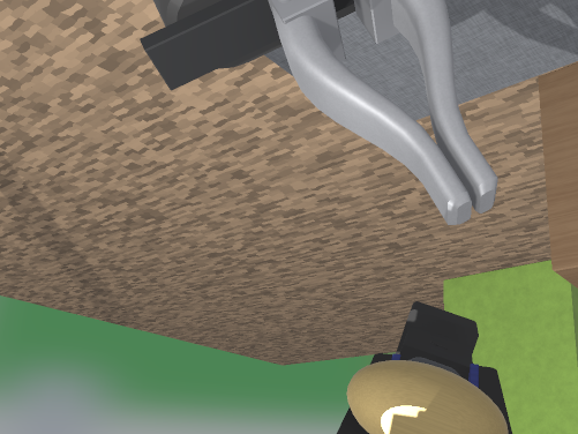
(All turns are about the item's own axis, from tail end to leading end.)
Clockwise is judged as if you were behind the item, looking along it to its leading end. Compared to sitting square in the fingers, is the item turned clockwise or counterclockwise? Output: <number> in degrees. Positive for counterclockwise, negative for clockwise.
-13
